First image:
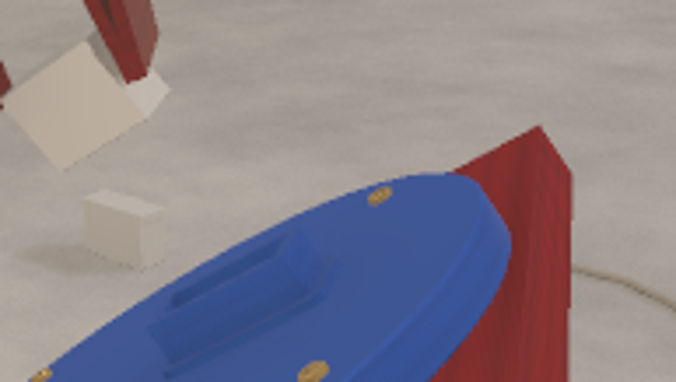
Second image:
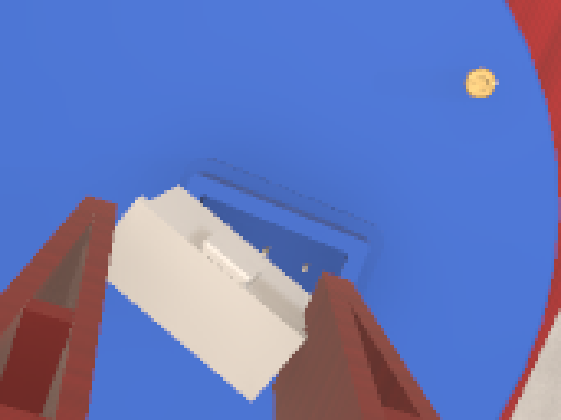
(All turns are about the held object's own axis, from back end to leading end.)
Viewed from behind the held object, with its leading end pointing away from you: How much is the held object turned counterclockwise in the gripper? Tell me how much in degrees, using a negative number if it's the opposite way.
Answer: -18
